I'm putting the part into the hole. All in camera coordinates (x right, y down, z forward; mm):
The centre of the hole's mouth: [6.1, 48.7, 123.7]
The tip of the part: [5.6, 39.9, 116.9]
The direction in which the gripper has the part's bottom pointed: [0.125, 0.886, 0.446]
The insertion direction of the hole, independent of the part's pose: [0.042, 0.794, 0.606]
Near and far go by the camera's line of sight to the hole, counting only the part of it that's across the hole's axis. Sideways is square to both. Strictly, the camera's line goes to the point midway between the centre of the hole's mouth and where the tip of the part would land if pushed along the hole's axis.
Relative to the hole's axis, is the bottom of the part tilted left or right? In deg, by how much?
Right, 5.0 degrees

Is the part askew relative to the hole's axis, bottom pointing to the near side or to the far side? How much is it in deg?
Near side, 10.5 degrees

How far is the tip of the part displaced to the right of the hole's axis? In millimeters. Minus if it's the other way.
0
